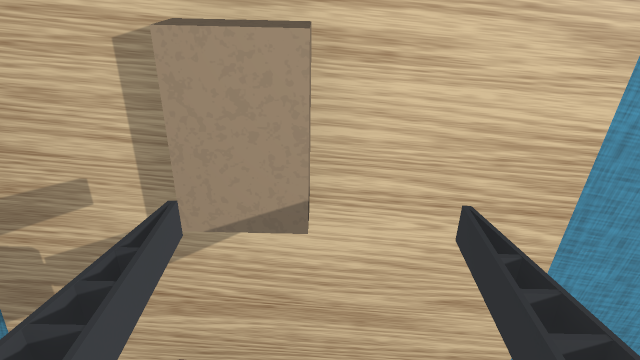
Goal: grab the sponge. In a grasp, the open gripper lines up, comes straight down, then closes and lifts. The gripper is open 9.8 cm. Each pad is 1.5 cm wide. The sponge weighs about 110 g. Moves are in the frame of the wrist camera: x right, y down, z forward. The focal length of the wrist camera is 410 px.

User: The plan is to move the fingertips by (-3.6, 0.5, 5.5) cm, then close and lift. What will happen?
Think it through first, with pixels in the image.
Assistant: Open fingertips: (143, 218) and (345, 222)
Their height above the table: 1.7 cm
Way in: clear.
The fingers overlap it by 0.9 cm from their tips.
Width at the pads: 5.8 cm
Once gripped, the pads press on it head-on.
Weight: about 110 g
Center of mass: (243, 131), 4.3 cm horizontally from the middle of where it's gripped
The pads can hold that.
Answer: It's held firmly, and lifts cleanly.

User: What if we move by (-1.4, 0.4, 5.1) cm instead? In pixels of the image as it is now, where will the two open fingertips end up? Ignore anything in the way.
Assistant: (187, 216) and (392, 220)

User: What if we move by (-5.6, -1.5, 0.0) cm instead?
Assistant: (22, 174) and (300, 179)

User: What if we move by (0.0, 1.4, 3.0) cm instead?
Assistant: (205, 243) and (435, 247)

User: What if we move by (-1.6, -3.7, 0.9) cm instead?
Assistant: (146, 116) and (408, 121)
